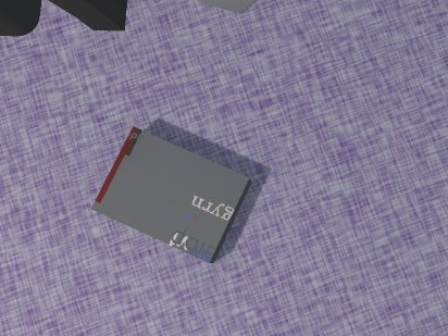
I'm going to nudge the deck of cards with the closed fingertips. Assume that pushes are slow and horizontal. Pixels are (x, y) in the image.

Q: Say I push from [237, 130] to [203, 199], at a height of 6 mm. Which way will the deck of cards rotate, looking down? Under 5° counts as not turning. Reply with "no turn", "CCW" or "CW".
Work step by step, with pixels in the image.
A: In the image, it goes mostly down.
The center of mass is at [173, 195].
The push's line passes right of the center of mass.
Pushing down, right of the center of mass, turns it clockwise.
Answer: CW
